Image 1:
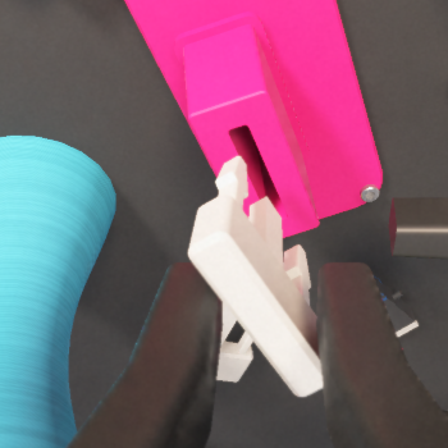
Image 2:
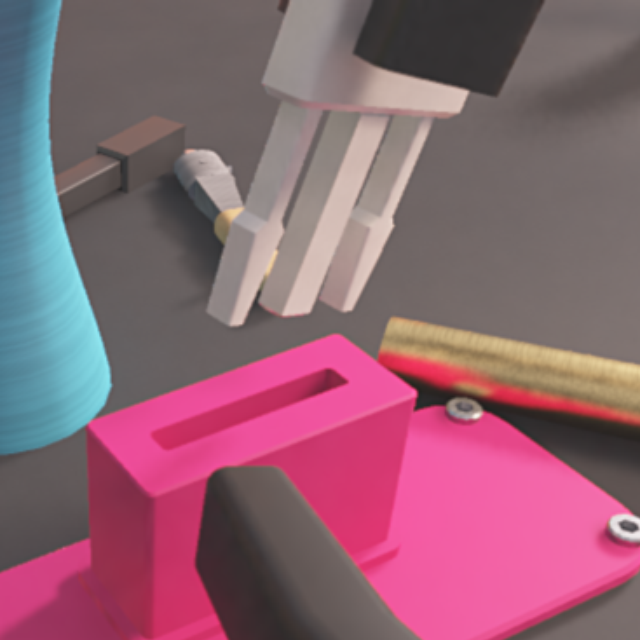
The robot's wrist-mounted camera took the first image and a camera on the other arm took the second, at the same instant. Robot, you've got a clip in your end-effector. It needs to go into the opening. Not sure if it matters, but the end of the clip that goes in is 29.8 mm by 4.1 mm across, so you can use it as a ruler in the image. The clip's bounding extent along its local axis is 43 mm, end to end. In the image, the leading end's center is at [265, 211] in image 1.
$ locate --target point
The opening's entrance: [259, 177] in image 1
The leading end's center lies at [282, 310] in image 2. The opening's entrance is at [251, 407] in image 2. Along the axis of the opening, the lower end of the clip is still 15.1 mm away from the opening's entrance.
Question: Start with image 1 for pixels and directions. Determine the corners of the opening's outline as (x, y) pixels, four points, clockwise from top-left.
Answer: [226, 130], [247, 123], [288, 217], [270, 223]
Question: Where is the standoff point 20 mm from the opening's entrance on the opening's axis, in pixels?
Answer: [270, 238]
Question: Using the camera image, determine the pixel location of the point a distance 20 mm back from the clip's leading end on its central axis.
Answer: [265, 254]
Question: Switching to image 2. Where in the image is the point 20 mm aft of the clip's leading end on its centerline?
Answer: [341, 162]
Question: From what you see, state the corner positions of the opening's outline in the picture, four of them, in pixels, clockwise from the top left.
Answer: [147, 433], [330, 366], [351, 382], [165, 452]
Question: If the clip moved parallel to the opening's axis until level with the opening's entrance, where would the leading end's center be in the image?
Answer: [273, 402]
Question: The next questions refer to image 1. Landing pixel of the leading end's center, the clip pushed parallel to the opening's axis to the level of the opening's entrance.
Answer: [257, 165]
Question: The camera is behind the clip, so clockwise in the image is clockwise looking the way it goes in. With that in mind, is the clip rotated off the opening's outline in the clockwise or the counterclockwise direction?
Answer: It's rotated off in the counterclockwise direction.
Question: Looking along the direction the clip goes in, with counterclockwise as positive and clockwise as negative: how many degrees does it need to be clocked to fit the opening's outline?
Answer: -12°
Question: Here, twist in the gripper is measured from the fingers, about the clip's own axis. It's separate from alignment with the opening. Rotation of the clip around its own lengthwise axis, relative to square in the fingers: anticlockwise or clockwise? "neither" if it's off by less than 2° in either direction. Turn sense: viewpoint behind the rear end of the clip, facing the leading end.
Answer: Anticlockwise
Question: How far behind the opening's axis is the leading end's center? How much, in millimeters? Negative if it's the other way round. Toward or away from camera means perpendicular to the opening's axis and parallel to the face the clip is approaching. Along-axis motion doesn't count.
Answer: -3.4
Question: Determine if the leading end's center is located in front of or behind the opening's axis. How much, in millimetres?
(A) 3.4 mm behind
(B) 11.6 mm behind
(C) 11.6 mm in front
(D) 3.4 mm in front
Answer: D
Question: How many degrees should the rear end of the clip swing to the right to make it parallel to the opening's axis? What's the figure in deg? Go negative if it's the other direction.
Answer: +4
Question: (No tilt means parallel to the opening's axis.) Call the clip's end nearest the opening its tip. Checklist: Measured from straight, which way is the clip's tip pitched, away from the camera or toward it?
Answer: The tip is pitched 20° away from the camera.
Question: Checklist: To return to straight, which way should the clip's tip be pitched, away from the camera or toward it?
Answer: The tip should be pitched 20° toward the camera.
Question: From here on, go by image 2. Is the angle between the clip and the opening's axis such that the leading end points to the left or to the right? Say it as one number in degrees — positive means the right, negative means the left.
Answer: -15
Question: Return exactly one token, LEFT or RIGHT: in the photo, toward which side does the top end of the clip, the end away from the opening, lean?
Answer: RIGHT
